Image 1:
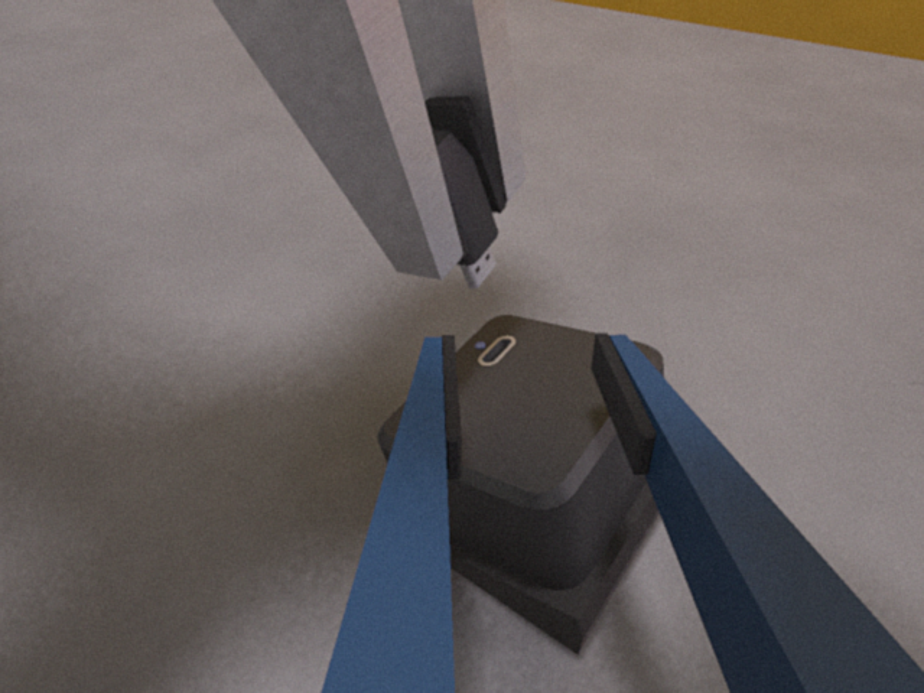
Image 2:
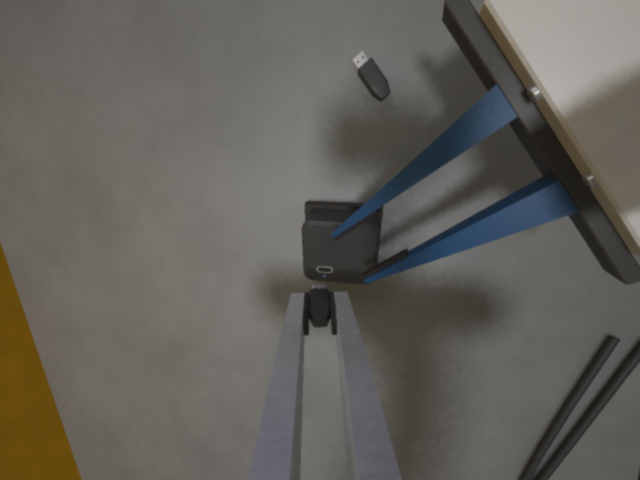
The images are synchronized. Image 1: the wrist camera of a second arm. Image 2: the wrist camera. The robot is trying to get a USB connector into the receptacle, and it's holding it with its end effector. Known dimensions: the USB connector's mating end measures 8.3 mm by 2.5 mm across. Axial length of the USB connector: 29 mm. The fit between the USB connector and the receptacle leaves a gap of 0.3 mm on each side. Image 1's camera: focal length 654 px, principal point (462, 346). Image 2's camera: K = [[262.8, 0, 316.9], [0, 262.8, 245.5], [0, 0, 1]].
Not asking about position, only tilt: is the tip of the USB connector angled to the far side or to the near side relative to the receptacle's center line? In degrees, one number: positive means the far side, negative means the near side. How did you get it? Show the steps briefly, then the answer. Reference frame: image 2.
Tip at (319, 286)
20 mm back along its center line: (319, 310)
If it were straight, that would be at (312, 309)
The difference has a component of 1.1 px to the near side
At about 1.5 px/mm, that's 1.1 / 1.5 = 0.7 mm
Its rear end leans asin(0.7 / 20) = 2° that way, so its tip points to the far side
Answer: +2

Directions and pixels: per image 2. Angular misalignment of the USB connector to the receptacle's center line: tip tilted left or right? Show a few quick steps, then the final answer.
Tip at (319, 286)
20 mm back along its center line: (319, 310)
If it were straight, that would be at (312, 309)
The difference has a component of 6.7 px right
At about 1.98 px/mm, that's 6.7 / 1.98 = 3.4 mm
Its rear end leans asin(3.4 / 20) = 10° that way, so its tip points left
Answer: left

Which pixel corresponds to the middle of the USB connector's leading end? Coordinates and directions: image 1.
(482, 275)

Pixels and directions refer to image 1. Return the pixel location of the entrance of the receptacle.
(497, 350)

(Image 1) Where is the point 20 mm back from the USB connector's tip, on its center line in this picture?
(448, 188)

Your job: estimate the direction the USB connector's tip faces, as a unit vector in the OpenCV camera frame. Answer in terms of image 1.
[0.32, 0.69, 0.65]

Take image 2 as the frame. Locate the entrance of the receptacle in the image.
(324, 269)

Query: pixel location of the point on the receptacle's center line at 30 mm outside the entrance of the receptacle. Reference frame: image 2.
(316, 300)

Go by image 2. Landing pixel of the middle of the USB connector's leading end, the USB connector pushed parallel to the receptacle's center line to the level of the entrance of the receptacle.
(323, 269)

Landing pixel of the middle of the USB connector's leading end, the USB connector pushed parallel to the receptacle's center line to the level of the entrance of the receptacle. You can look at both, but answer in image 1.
(499, 348)

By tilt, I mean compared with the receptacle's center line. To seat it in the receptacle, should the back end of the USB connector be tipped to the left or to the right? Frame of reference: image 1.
right

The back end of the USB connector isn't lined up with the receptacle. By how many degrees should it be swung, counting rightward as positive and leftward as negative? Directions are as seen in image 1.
+7°
